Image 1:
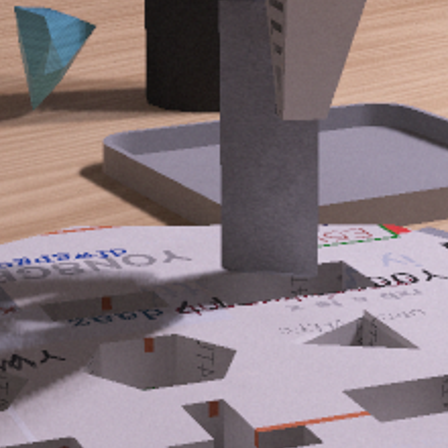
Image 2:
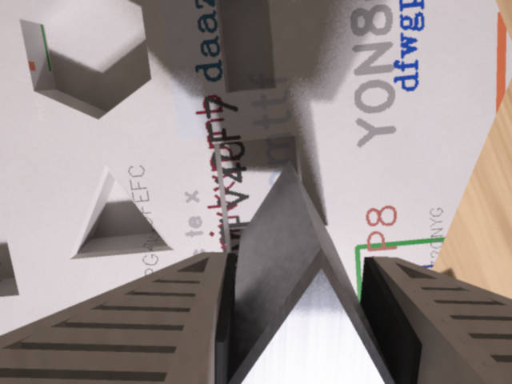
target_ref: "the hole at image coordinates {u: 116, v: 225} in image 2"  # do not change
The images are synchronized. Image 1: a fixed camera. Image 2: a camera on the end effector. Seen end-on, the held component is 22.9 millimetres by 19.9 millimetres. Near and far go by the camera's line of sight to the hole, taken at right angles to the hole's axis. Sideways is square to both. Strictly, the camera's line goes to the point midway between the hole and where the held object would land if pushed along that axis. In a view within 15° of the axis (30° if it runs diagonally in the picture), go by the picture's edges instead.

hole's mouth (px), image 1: [357, 333]
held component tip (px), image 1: [276, 267]
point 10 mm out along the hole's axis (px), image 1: [357, 288]
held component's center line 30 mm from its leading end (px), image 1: [276, 141]
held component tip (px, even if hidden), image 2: [286, 210]
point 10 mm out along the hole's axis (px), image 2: [104, 237]
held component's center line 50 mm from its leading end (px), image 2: [305, 299]
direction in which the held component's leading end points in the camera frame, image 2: [0.01, -0.23, 0.97]
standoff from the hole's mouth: 1.8 mm
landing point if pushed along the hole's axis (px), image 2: [286, 208]
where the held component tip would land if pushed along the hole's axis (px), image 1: [276, 275]

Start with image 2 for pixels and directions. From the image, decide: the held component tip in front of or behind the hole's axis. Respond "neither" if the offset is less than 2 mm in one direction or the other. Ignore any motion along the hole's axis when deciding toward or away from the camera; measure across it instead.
in front

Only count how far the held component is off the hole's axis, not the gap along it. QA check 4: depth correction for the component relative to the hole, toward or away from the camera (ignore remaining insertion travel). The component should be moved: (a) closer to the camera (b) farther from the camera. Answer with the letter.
b

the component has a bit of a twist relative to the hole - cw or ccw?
cw

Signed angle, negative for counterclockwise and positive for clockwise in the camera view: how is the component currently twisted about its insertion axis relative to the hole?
7°

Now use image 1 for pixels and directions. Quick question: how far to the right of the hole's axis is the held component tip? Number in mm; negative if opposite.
-17.8

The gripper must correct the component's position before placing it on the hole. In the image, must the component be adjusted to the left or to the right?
To the right
